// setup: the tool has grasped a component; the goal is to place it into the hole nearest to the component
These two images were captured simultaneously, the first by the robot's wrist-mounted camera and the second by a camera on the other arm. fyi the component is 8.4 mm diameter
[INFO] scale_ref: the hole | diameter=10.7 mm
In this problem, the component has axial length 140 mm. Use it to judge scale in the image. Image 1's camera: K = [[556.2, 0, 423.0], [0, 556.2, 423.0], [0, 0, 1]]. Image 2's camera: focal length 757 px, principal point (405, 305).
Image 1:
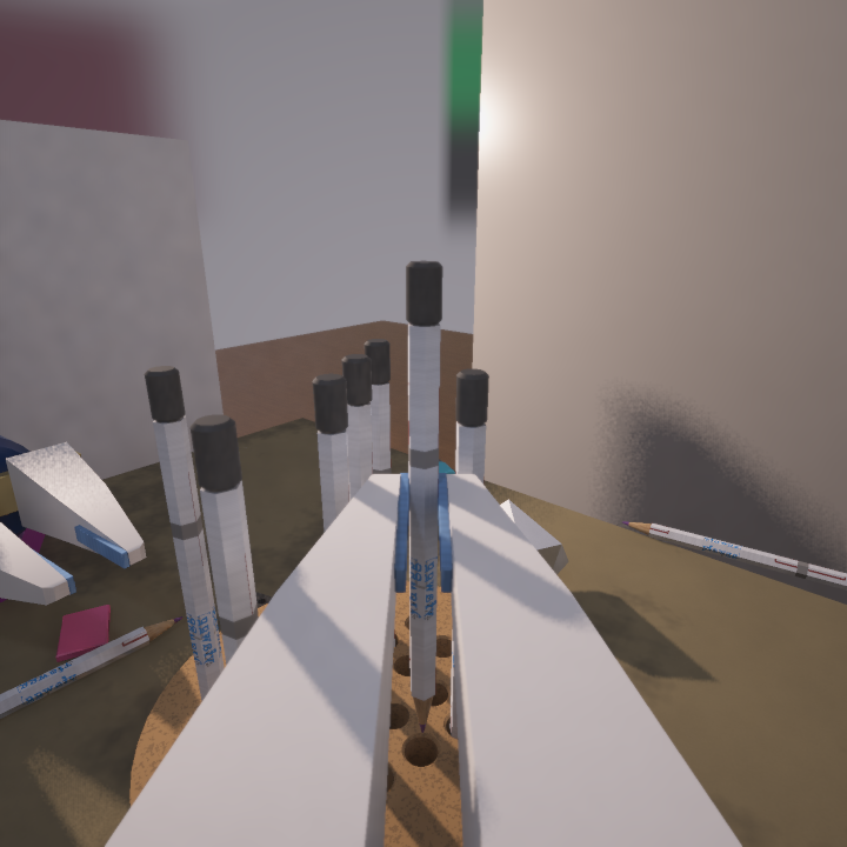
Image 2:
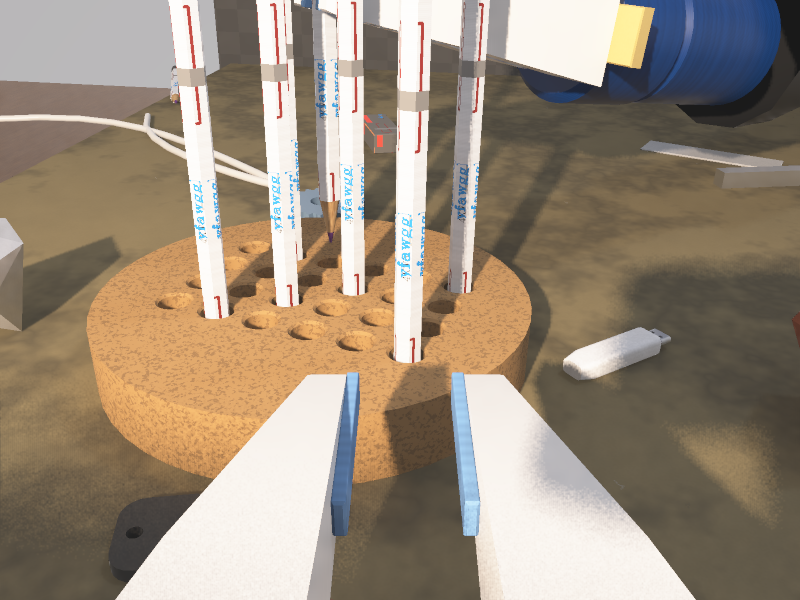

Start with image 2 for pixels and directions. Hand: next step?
It's lined up and straight, so push it straight in.
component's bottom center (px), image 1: (422, 731)
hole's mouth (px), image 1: (421, 749)
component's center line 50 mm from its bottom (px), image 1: (423, 597)
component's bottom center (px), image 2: (330, 242)
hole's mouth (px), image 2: (331, 261)
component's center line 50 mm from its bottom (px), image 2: (326, 102)
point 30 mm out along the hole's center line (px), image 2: (329, 182)
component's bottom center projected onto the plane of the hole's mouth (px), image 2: (331, 261)
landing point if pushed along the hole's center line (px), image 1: (422, 749)
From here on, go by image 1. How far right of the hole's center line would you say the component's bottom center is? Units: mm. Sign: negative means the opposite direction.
0.5
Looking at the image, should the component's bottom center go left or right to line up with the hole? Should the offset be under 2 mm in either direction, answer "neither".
neither
